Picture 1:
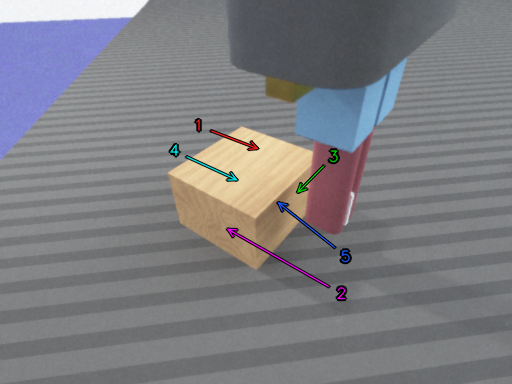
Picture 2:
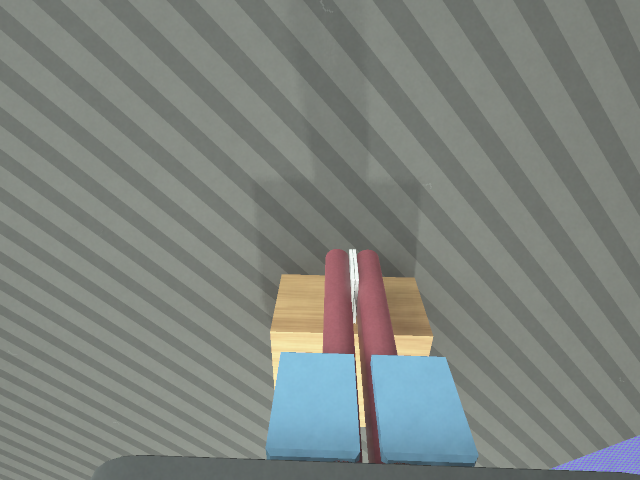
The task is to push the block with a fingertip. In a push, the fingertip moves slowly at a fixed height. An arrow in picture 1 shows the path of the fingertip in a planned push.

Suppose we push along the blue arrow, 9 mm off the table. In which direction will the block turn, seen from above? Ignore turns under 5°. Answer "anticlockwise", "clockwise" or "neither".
anticlockwise
